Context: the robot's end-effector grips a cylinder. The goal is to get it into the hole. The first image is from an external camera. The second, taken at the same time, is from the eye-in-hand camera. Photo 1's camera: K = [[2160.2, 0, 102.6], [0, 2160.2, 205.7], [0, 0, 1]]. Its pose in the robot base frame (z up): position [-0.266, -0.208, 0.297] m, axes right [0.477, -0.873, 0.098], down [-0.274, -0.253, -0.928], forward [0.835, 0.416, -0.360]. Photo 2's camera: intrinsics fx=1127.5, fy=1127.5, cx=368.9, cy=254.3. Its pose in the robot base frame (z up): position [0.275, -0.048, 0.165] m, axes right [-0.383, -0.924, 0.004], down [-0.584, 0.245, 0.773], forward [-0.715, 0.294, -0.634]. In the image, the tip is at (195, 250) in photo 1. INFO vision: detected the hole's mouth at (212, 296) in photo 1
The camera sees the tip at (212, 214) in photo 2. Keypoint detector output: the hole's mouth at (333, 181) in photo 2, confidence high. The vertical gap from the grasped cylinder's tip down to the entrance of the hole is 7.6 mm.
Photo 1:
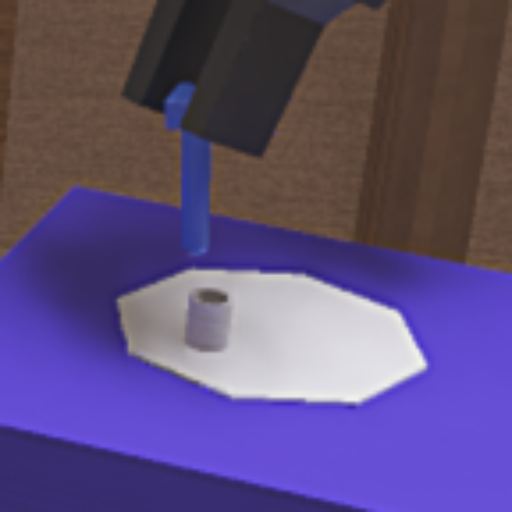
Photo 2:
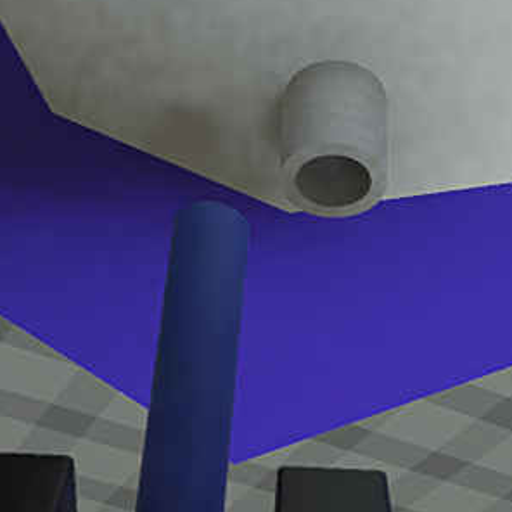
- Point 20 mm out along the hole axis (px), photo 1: (221, 223)
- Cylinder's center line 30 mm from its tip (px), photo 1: (196, 142)
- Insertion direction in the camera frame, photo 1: [-0.10, 0.93, 0.36]
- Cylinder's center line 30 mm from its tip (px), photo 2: (180, 504)
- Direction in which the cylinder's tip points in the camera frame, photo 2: [0.02, -0.84, 0.53]
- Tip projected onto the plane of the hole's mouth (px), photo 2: (219, 159)
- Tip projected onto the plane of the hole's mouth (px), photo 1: (191, 277)
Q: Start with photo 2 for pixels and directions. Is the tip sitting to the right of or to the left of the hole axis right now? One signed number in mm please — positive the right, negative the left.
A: -12.1
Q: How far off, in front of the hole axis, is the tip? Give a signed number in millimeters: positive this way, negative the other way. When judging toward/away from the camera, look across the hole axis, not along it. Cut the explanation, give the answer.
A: 2.1
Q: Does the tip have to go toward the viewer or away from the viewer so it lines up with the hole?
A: Away
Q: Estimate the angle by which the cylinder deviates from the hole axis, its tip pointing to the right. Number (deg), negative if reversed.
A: 0
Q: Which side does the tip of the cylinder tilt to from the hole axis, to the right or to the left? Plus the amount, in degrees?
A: 0°
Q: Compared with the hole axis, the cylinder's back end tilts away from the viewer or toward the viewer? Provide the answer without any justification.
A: Away
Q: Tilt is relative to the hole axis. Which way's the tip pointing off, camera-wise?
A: Toward the camera.
